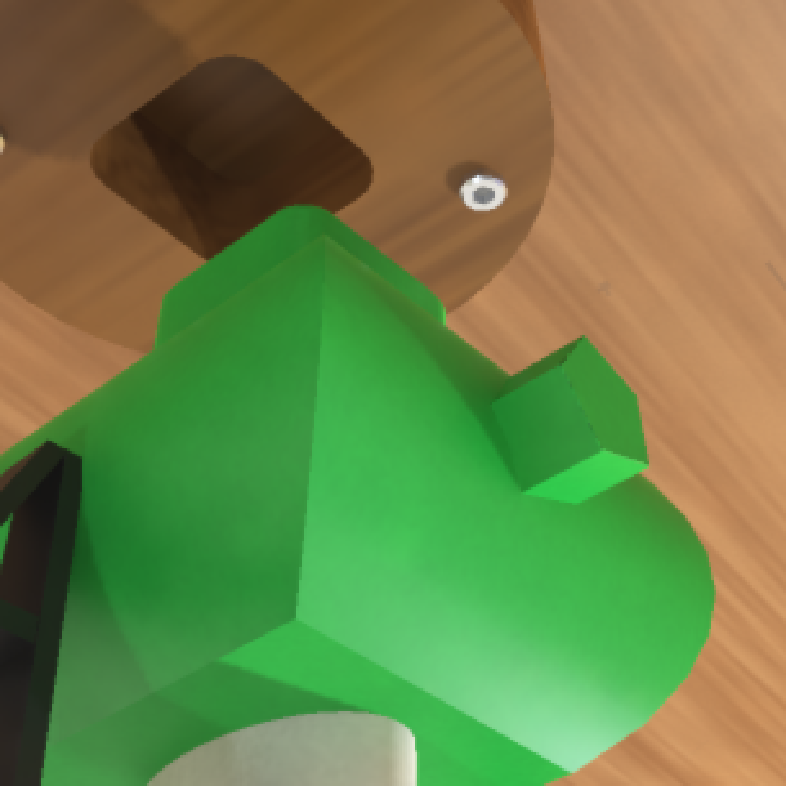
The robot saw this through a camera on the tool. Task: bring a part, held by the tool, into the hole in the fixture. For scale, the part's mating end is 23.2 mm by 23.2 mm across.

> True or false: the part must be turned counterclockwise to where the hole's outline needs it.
False

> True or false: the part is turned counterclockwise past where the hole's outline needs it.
True

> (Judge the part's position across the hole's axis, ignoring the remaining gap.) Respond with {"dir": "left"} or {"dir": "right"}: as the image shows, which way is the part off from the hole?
{"dir": "right"}
